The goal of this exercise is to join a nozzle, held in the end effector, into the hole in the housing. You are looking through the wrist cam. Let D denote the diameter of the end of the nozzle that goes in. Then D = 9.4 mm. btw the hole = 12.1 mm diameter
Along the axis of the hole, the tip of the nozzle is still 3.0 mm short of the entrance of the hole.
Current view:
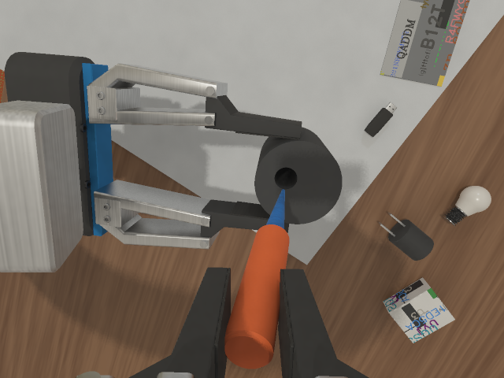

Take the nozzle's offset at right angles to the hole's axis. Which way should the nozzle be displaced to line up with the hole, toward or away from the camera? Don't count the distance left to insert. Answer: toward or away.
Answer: toward

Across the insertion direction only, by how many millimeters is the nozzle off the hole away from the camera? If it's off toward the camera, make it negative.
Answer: +5.9 mm

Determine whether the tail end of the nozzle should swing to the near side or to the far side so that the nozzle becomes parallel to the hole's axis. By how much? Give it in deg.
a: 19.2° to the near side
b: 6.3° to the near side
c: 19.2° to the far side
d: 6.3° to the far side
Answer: b

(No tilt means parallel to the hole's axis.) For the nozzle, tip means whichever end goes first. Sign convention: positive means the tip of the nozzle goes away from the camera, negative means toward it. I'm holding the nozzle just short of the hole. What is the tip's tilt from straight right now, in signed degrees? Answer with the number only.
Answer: -6.3

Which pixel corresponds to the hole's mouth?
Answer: (285, 178)

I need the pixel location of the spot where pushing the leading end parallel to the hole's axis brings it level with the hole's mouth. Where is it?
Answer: (283, 189)
